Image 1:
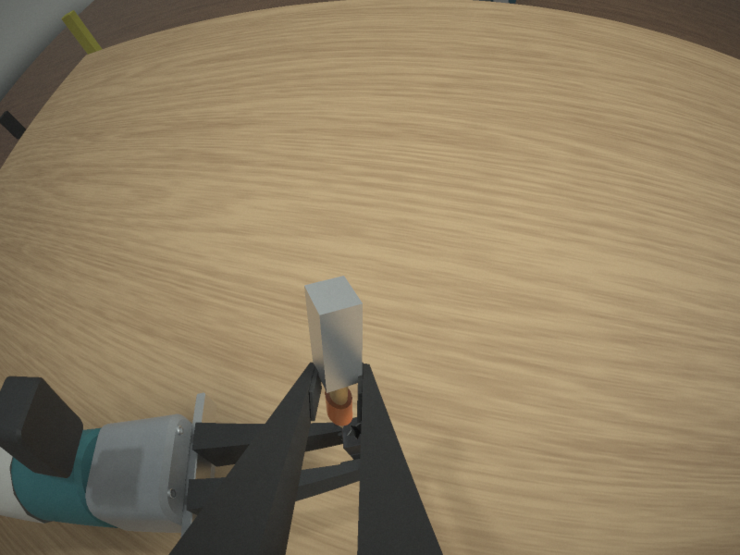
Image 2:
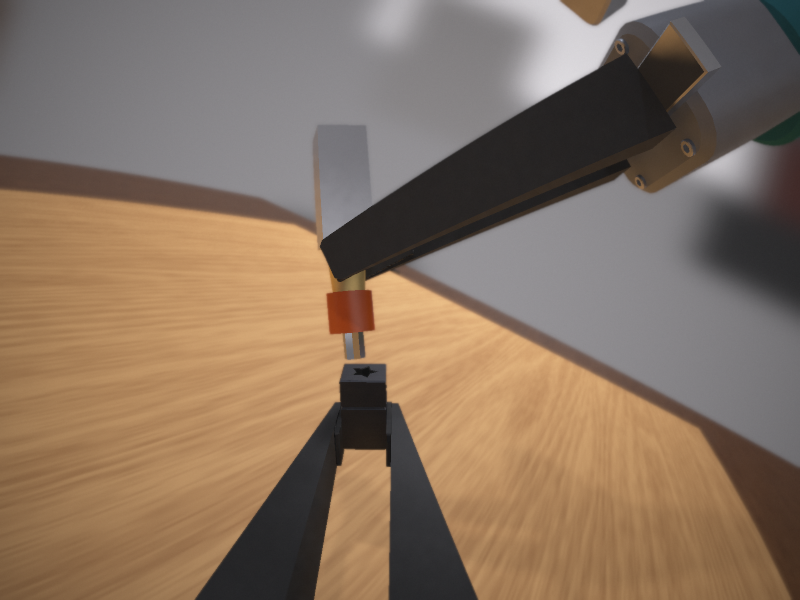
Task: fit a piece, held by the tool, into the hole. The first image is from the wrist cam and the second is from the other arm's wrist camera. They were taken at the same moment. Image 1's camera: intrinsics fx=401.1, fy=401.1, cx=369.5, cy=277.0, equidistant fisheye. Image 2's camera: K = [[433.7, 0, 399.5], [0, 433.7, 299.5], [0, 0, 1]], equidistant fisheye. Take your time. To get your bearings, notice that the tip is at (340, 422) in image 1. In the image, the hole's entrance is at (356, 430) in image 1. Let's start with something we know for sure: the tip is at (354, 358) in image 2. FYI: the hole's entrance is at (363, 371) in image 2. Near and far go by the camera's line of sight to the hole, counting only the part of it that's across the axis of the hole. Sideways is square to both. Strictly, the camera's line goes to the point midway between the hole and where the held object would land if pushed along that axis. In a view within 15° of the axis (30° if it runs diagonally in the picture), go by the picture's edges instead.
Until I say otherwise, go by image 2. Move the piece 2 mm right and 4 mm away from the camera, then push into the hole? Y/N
No. Tilt the piece's back end 4° right and 18° toward the camera, pivoting on its tip. Turn it 18° clockwise, as seen from its back end. Then make that move, and guide it straight in.
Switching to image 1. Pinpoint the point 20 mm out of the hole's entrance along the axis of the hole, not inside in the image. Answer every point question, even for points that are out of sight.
(340, 408)
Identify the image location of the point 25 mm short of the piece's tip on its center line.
(337, 384)
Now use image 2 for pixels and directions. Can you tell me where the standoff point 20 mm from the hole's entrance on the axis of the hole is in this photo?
(362, 305)
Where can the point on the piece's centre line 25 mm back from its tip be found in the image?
(347, 268)
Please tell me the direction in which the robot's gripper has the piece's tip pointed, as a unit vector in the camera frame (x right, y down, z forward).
[0.09, 1.00, -0.04]
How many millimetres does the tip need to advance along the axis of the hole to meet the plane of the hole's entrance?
6 mm
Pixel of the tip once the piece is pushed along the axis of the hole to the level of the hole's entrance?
(355, 378)
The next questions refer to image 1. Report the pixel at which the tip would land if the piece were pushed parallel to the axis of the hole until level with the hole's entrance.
(345, 428)
